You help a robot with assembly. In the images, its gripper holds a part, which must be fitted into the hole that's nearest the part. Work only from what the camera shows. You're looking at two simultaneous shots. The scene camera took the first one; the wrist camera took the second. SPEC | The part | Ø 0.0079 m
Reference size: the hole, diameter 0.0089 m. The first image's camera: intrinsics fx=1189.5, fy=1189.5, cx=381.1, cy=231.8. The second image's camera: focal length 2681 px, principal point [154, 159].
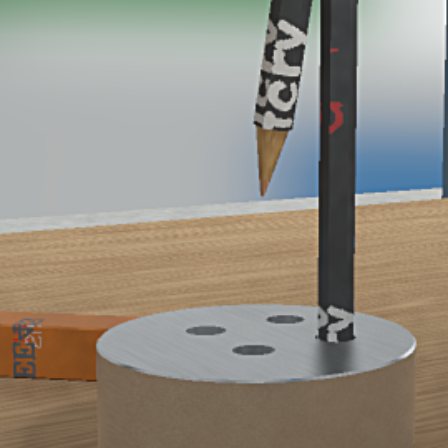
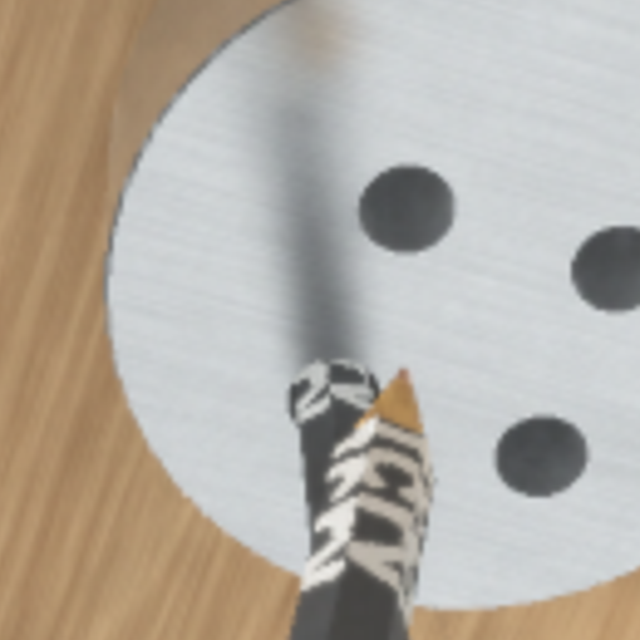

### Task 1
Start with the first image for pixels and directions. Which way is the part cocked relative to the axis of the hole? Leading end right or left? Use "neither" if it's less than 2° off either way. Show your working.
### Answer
Leading end at [262, 195]
30 mm back along its center line: [284, 48]
If it were straight, that would be at [262, 45]
The difference has a component of 21.9 px right
At about 5.11 px/mm, that's 21.9 / 5.11 = 4.3 mm
Its tail end leans asin(4.3 / 30) = 8° that way, so its leading end points left
So: Left
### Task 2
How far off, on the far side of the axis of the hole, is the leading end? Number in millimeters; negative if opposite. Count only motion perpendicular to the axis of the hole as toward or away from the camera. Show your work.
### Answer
The first image: leading end at [262, 195], hole at [253, 350]
The second image: leading end at [404, 371], hole at [407, 209]
Let g be the gap along the axis, d the offset away from the first image's camera, and s the offset to the right in the first image
s ≈ 1.8 mm
In the first image it looks 30.9 mm out along the axis: 0.97 g + 0.25 d = 30.9
In the second image it looks 12.6 mm out along the axis: 0.43 g + 0.79 d + 0.44 s = 12.6
Solving: g = 32.6 mm, d = -2.8 mm
So: -2.8
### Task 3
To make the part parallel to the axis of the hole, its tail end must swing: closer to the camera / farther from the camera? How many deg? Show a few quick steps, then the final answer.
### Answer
If it were straight, the part would be seen about 83° from end-on
It's seen about 76° from end-on
Its tail end leans 83 - 76 = 7° closer to the camera, so its leading end points farther from the camera
So: 7° farther
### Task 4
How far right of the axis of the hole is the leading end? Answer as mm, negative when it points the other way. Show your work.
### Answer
Leading end at [262, 195], hole at [253, 350]
Gap along the axis ≈ 32.6 mm
Pushed straight in, it lands at [262, 353]
Its miss has a component of 8.5 px right
Scale that way ≈ 4.86 px/mm
Offset = 8.5 / 4.86 = 1.7 mm
So: 1.7
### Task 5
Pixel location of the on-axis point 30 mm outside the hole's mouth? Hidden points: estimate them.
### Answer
[253, 206]
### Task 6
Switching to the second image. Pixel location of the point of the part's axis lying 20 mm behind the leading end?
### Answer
[377, 501]
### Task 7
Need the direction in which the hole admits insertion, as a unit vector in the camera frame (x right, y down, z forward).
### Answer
[0.00, -0.40, 0.92]
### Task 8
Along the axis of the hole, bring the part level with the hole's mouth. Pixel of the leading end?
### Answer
[373, 201]
